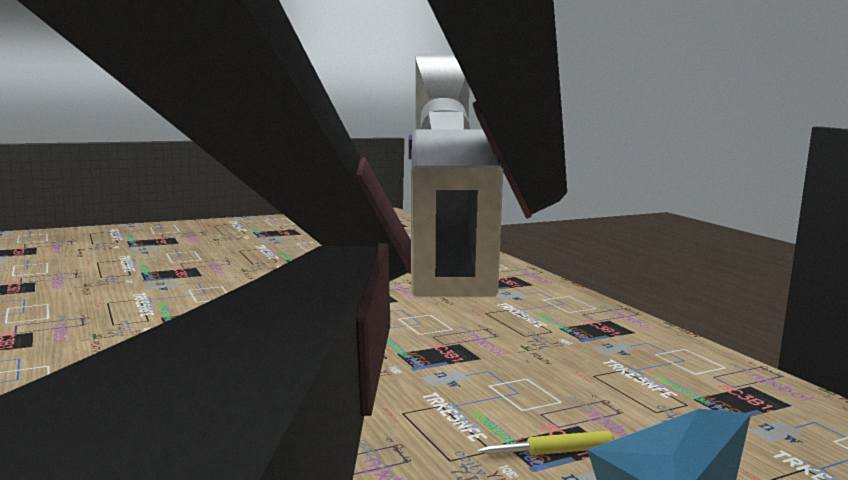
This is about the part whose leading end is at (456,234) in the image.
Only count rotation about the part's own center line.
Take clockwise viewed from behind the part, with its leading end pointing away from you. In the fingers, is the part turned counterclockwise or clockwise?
Counterclockwise

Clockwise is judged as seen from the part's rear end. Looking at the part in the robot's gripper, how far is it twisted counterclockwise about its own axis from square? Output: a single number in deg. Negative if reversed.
27
